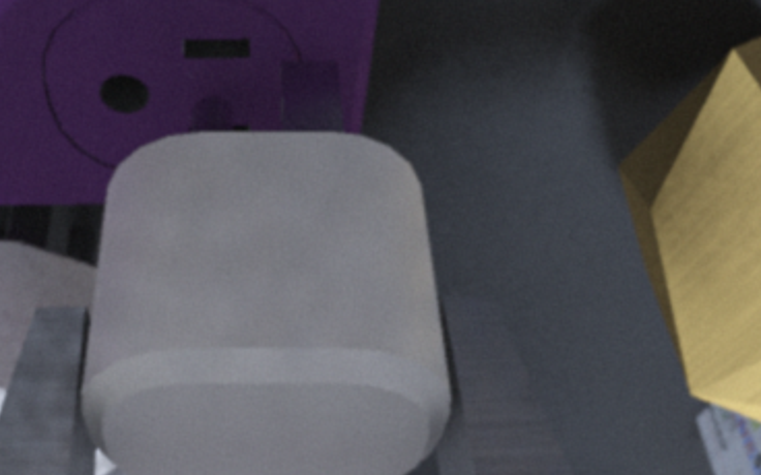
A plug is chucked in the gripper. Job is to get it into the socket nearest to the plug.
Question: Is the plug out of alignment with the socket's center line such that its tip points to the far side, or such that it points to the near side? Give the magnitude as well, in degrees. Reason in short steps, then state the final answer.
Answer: If it were straight, the plug would be seen about 42° from end-on
It's seen about 41° from end-on
Its rear end leans 42 - 41 = 1° to the near side, so its tip points to the far side
So: 1 degree to the far side
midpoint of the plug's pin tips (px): [262, 108]
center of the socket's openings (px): [174, 93]
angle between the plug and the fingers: 2 degrees
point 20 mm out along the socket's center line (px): [168, 222]
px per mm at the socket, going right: 8.5
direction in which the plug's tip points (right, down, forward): [0.01, -0.82, 0.57]
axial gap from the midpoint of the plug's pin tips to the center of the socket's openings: 1.6 mm
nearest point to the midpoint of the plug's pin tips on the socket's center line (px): [174, 103]
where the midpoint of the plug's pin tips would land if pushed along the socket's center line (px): [262, 99]
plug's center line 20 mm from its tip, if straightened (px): [266, 239]
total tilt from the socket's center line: 1 degree
